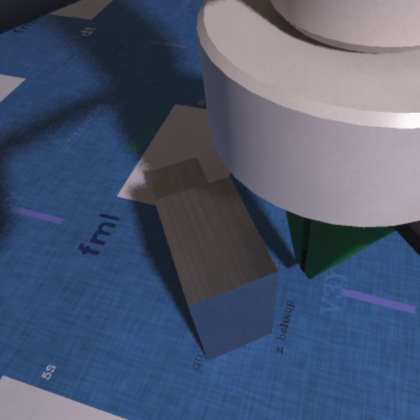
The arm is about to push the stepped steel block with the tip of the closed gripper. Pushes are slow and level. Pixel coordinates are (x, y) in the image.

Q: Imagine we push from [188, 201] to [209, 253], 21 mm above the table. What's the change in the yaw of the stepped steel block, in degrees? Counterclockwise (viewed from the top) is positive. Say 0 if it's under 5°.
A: 0
